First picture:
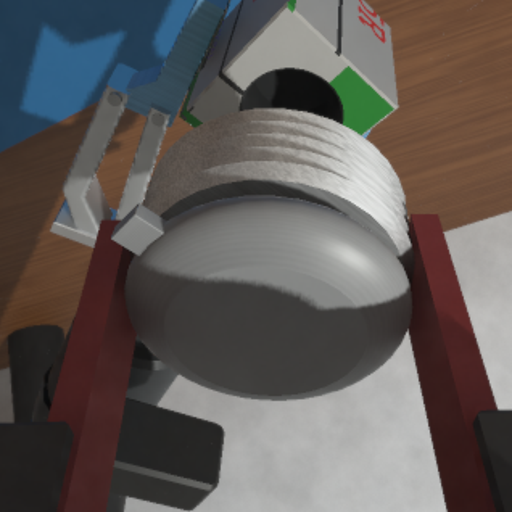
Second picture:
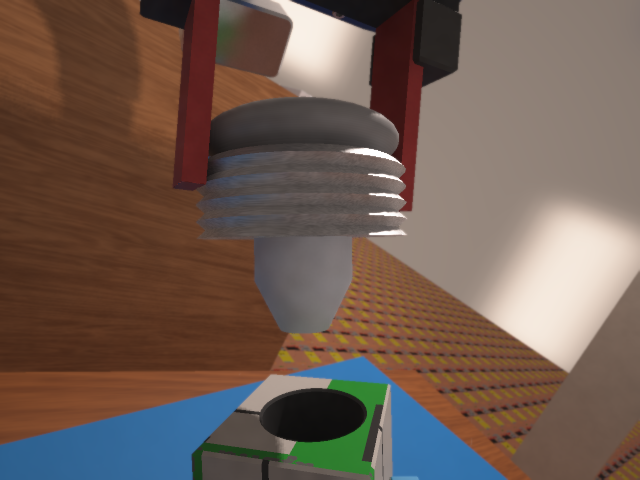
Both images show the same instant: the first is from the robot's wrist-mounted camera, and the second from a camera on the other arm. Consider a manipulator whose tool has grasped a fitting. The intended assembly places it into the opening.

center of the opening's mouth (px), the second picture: (313,411)
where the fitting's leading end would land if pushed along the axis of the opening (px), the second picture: (307,408)
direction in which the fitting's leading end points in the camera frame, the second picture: [0.02, 1.00, -0.01]
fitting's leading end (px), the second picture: (304,327)

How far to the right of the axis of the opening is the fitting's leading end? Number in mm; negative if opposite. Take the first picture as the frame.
-1

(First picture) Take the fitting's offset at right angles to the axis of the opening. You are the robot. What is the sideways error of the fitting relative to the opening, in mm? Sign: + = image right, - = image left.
-1 mm

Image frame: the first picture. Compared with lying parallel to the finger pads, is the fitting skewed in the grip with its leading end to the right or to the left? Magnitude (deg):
right, 4°
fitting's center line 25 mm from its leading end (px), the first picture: (276,220)
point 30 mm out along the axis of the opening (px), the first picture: (282,181)

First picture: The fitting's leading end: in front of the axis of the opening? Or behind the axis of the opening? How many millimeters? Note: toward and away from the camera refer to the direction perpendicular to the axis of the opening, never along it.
in front, 2 mm

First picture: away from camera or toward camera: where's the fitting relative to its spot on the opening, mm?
toward camera, 2 mm
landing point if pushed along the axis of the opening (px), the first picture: (288,108)

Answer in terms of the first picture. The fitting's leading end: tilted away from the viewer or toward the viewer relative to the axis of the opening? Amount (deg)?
away, 2°

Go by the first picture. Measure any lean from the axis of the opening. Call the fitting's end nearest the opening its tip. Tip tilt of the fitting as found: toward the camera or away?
As found, the tip is tilted 2° away from the camera.
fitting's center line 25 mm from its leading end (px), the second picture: (303,240)
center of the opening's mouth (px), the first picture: (291,116)
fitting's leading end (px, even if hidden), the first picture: (281,157)

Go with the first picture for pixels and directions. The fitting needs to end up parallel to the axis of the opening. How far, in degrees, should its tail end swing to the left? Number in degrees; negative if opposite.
2
